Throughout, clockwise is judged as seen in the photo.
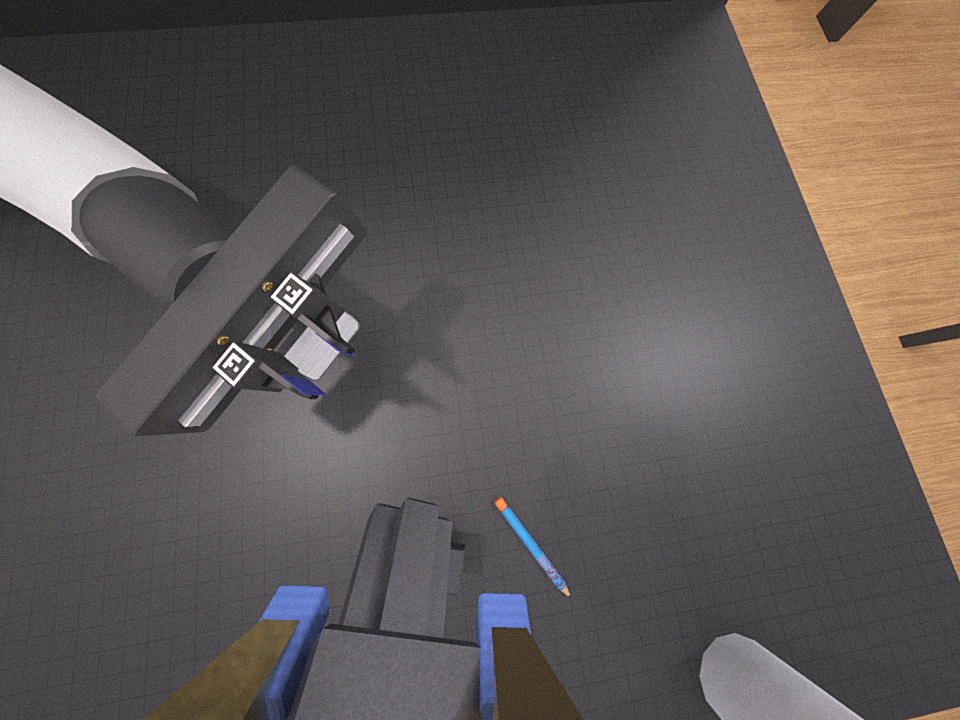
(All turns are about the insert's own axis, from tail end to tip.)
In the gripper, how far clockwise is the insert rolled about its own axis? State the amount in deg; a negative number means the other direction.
20.5
